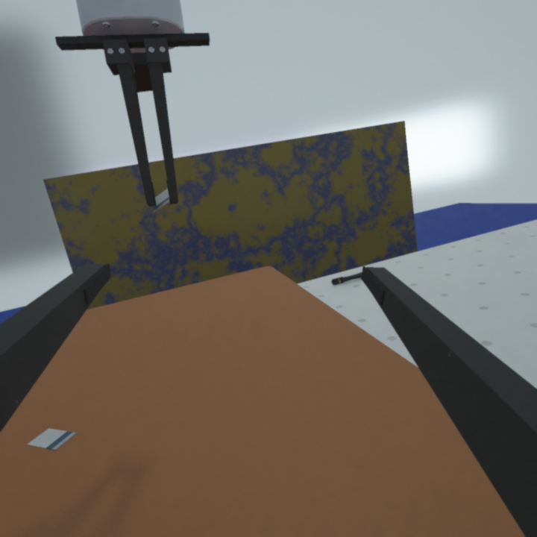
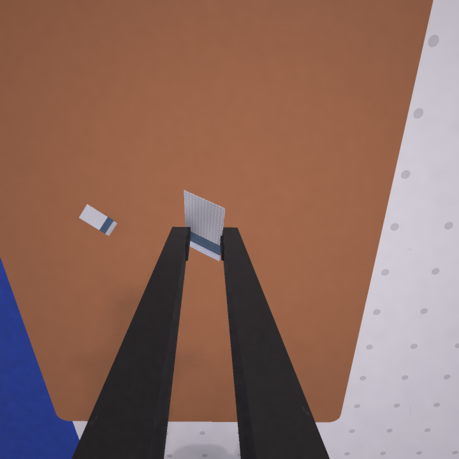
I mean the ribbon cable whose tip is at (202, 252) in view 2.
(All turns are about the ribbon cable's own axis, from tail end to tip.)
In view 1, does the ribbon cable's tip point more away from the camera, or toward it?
toward
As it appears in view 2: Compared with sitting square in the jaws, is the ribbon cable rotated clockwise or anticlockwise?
clockwise
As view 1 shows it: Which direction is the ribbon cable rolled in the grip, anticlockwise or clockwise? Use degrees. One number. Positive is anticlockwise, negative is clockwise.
31
